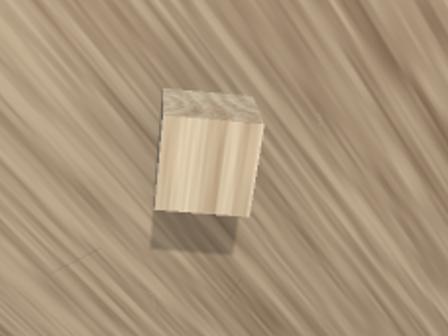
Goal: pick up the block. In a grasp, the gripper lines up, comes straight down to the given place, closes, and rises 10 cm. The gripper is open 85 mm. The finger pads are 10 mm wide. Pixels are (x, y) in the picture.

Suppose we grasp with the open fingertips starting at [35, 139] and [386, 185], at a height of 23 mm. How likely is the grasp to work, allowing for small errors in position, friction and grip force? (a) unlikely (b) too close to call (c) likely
b
